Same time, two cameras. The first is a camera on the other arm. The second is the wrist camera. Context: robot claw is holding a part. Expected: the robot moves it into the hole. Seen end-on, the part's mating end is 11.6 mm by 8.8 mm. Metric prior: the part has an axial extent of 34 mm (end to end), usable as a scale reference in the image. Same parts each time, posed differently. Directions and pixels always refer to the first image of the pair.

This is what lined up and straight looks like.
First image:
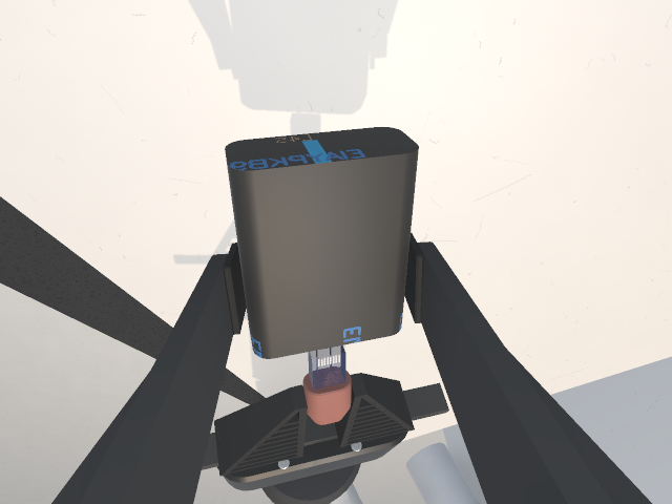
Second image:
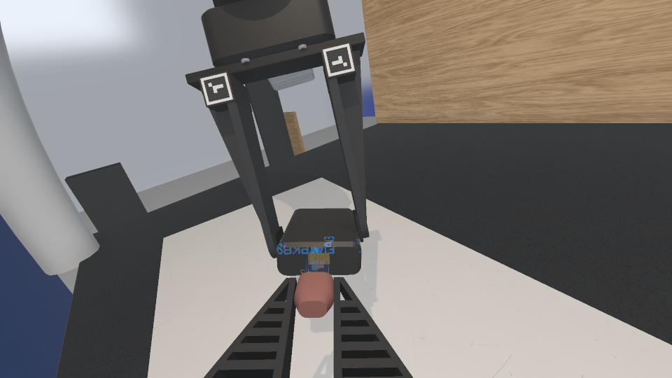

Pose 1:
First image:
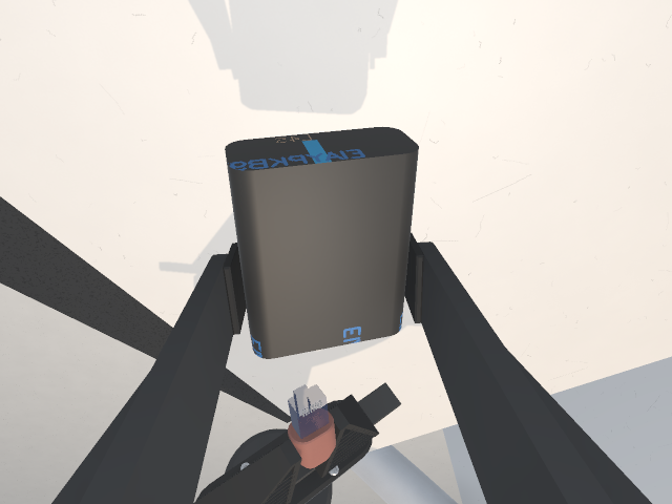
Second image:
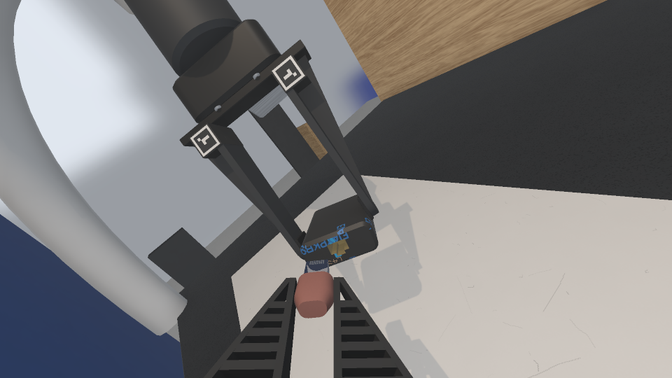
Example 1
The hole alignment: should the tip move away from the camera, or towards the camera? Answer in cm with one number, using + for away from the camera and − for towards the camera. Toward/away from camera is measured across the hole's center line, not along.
0.64
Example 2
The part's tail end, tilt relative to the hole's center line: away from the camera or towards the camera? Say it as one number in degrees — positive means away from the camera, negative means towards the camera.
0.7
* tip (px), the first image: (306, 397)

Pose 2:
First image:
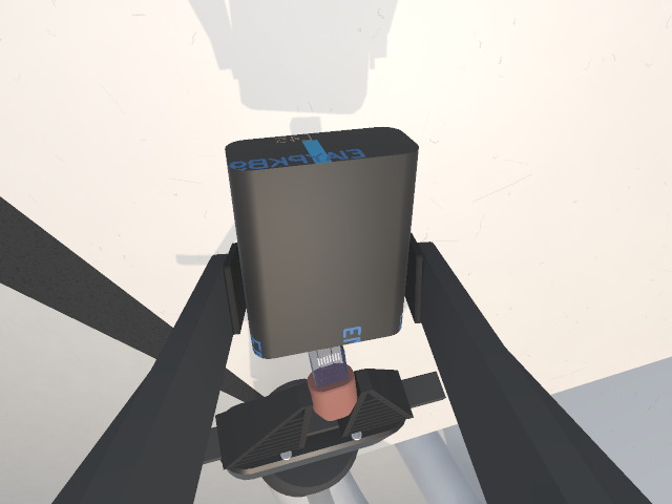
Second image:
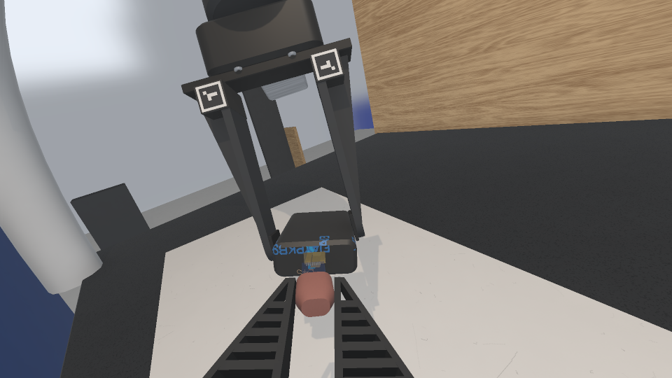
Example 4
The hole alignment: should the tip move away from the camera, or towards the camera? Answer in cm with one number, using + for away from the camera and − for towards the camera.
-0.14
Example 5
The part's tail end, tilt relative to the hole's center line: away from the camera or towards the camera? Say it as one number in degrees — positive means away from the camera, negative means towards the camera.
1.8
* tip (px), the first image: (325, 347)

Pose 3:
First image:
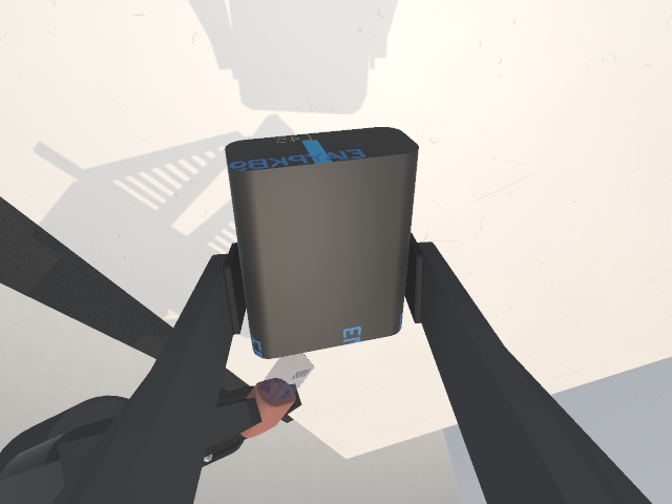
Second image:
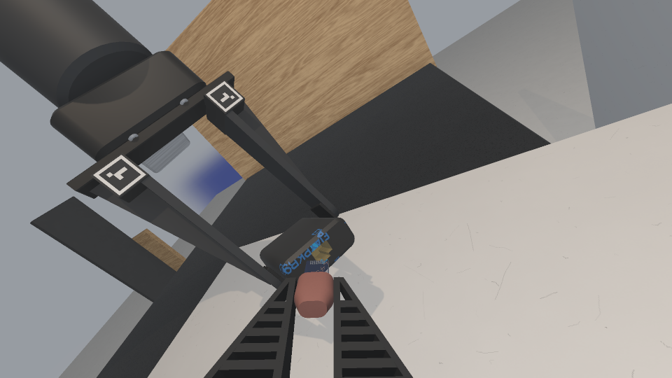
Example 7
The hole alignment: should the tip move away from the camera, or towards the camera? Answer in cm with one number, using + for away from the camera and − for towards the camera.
0.17
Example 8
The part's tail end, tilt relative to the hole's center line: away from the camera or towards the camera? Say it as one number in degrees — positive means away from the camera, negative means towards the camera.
-6.4
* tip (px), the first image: (298, 362)

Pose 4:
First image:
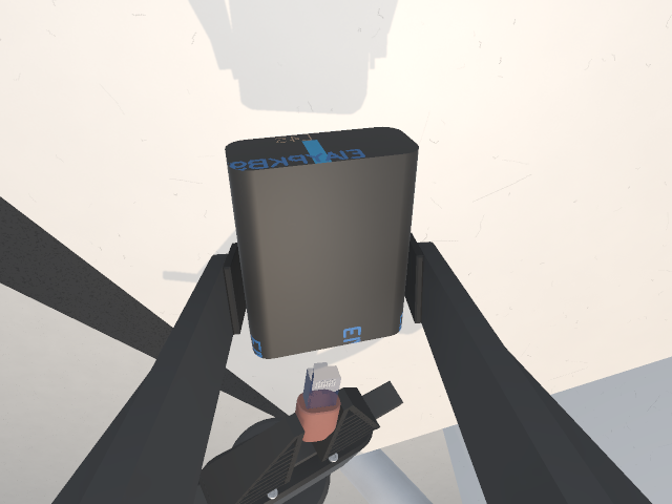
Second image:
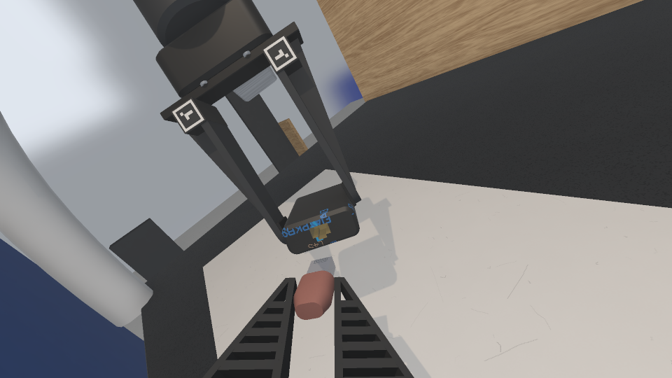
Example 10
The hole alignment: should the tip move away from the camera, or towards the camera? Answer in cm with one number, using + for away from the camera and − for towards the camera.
-0.74
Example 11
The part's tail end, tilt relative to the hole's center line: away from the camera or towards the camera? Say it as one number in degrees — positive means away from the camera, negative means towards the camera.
-2.2
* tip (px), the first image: (324, 372)

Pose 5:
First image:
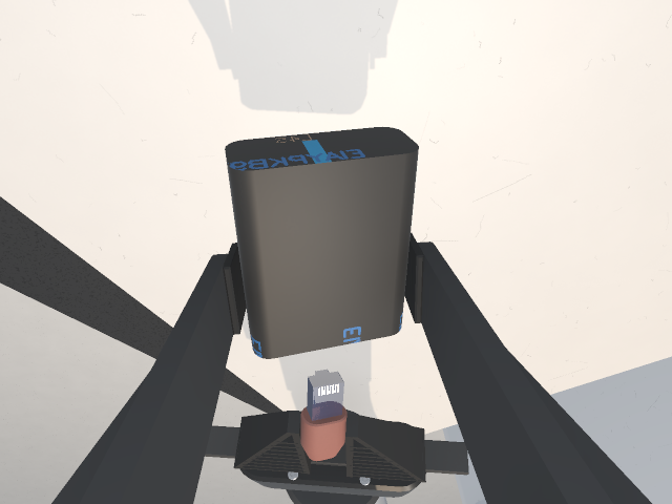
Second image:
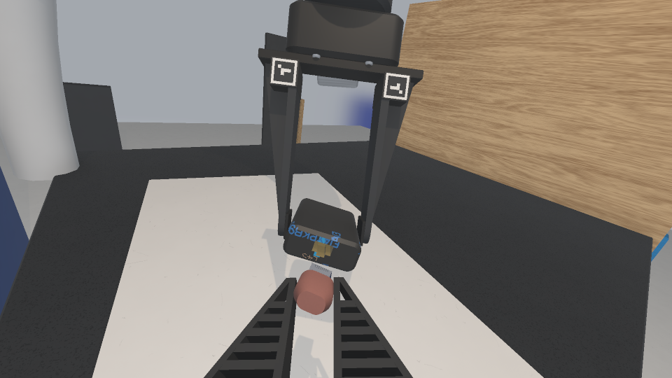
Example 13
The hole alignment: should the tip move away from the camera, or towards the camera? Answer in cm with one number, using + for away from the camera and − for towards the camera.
-0.18
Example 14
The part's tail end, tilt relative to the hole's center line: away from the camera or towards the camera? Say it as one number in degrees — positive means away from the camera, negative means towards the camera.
-10.9
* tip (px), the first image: (326, 378)
